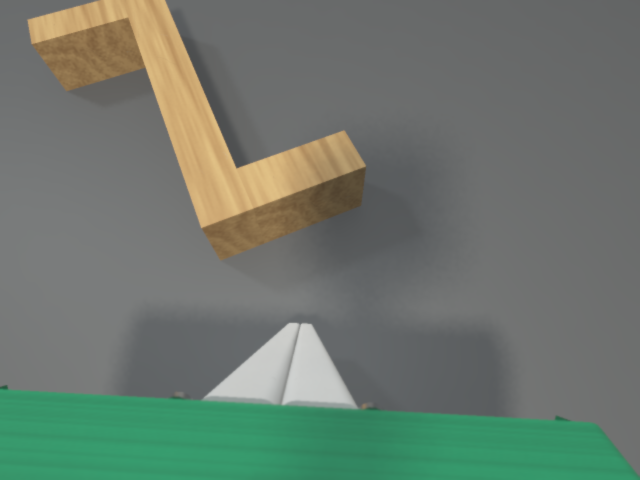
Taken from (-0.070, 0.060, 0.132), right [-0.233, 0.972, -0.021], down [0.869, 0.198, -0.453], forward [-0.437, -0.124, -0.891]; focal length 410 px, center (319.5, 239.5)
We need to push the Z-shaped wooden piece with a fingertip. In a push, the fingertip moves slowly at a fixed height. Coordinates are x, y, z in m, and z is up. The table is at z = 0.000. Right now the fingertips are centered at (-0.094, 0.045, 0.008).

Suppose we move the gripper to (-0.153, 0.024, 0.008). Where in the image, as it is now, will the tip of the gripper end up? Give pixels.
(284, 175)

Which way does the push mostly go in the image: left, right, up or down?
up

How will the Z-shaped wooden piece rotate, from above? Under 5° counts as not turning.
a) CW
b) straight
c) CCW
c
